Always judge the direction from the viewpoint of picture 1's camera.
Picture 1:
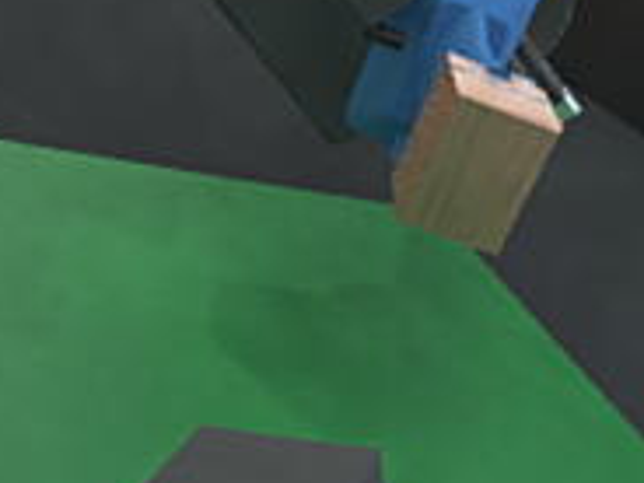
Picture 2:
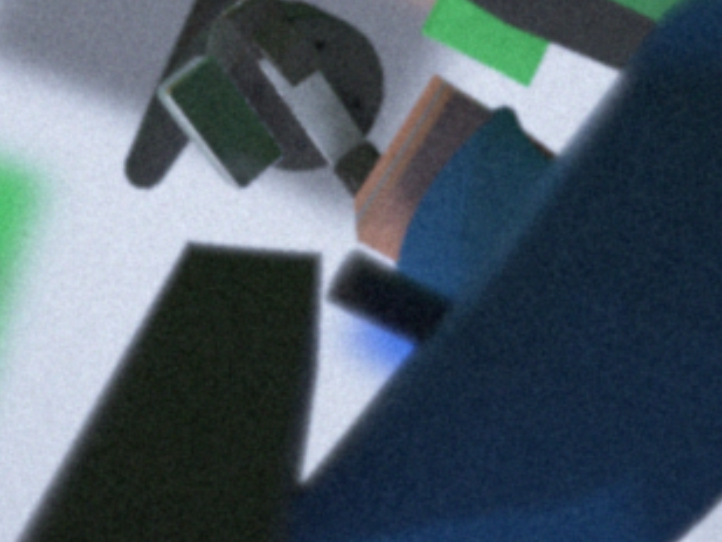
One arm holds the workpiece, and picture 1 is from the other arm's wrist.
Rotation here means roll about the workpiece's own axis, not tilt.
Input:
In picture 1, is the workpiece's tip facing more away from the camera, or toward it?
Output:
Toward

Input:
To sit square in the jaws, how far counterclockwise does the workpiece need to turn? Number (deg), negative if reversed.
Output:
-29

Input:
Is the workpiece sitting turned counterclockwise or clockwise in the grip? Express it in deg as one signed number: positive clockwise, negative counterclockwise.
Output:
-29
